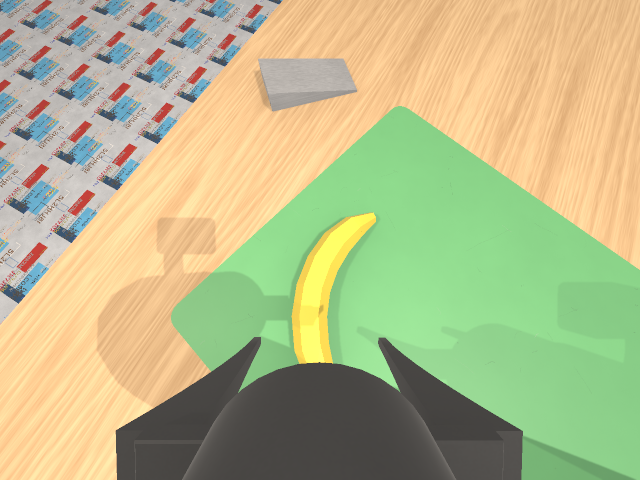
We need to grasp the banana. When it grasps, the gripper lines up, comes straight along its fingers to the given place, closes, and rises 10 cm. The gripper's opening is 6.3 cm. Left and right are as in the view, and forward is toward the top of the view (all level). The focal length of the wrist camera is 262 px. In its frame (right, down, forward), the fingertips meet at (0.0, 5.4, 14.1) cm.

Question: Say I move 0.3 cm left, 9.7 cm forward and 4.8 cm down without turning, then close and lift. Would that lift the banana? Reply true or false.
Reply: false

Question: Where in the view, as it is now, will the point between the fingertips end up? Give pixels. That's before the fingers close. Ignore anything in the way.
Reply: (315, 211)

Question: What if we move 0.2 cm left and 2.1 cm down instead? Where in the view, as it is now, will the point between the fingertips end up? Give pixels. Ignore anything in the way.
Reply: (317, 338)

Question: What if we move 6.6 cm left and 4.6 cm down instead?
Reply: (226, 336)

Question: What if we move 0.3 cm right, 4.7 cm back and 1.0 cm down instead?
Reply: (324, 437)

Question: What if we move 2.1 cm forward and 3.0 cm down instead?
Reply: (319, 304)

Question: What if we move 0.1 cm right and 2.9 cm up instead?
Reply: (322, 344)

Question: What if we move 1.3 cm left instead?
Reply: (294, 340)

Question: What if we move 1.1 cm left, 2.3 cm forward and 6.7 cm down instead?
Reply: (306, 304)

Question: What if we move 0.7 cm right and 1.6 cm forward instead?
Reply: (332, 309)
